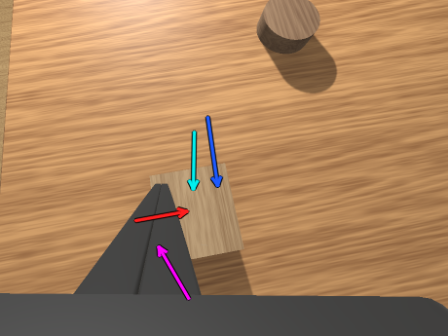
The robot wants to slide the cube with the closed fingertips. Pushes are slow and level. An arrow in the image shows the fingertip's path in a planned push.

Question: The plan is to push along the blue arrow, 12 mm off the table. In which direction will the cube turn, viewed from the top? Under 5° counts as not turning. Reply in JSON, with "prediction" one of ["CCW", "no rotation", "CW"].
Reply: {"prediction": "CW"}
